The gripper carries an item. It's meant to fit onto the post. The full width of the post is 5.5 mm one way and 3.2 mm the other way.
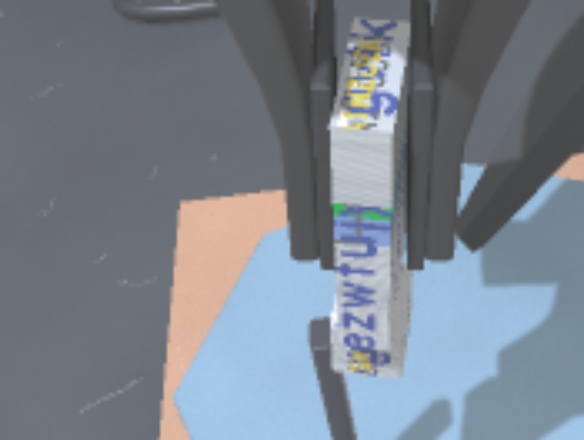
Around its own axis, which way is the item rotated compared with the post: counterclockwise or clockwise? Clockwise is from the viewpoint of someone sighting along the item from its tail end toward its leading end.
clockwise
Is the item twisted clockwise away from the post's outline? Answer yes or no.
Yes
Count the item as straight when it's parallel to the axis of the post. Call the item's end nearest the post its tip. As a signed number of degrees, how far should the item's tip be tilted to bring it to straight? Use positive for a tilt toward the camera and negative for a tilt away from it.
+5°
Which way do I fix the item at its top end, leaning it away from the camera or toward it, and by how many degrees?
Away from the camera, 5°
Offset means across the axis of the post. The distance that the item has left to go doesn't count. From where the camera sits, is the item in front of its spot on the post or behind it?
in front
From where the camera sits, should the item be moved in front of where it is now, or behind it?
behind
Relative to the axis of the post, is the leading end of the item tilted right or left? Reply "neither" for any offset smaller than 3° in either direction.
left
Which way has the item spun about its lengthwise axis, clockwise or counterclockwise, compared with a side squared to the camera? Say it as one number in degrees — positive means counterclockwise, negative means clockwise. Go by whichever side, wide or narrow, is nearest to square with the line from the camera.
-8
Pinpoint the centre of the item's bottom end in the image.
[372, 340]
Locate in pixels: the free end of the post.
[321, 331]
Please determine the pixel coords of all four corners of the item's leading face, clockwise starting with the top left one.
[344, 303], [411, 310], [402, 380], [331, 372]
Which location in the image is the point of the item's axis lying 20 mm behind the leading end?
[372, 235]
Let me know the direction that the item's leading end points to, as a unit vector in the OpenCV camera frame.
[0.00, 0.61, 0.80]
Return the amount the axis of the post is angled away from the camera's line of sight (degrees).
41
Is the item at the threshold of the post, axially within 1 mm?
yes
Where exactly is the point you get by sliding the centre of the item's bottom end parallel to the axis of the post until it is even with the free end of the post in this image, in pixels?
[373, 344]
